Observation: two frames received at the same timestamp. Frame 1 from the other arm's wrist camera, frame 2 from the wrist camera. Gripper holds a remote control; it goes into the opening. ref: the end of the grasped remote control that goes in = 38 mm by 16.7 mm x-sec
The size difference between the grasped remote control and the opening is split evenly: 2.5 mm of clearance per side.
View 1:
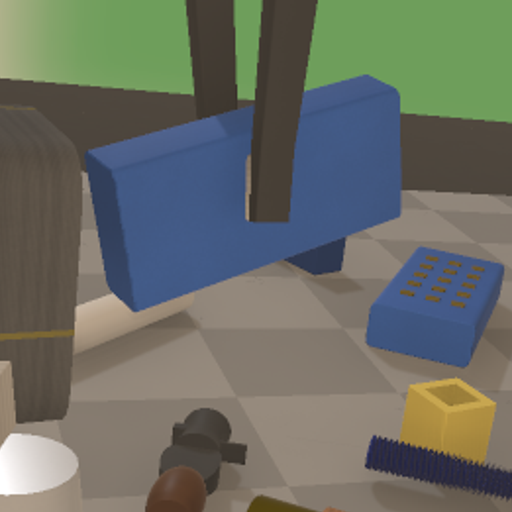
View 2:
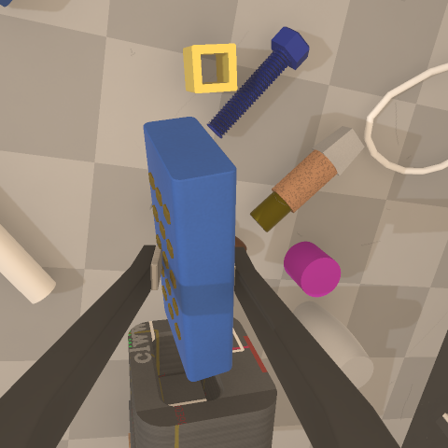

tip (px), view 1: (110, 233)
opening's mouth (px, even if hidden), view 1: (38, 248)
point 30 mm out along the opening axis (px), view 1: (162, 246)
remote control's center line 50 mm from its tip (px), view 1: (289, 176)
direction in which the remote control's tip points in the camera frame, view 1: [-0.79, 0.33, -0.51]
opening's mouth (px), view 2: (183, 362)
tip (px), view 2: (196, 335)
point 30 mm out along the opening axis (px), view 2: (184, 297)
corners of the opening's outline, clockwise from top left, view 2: (151, 335), (198, 329), (223, 395), (164, 405)
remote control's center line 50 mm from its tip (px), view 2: (190, 232)
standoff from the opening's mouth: 15.4 mm
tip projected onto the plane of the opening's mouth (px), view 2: (195, 368)
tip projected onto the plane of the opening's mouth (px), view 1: (43, 234)
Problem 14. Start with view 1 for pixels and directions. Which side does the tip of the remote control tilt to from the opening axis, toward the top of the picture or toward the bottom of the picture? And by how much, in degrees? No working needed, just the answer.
down, 17°
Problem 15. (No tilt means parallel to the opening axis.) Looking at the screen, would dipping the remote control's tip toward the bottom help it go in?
No
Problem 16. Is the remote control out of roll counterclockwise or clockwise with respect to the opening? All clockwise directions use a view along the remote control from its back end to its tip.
counterclockwise
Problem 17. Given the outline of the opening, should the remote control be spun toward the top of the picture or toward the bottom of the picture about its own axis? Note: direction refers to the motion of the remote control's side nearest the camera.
up
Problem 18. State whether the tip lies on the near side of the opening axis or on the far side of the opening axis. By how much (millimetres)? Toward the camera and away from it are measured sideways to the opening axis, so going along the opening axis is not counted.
near side, 5.1 mm
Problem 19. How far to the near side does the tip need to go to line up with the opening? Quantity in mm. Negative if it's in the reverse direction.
-5.1
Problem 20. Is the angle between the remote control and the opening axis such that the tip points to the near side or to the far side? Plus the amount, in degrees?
near side, 1°
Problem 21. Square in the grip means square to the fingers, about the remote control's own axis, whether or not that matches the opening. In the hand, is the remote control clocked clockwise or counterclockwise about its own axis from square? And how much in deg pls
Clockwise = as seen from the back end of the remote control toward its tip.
counterclockwise, 18°
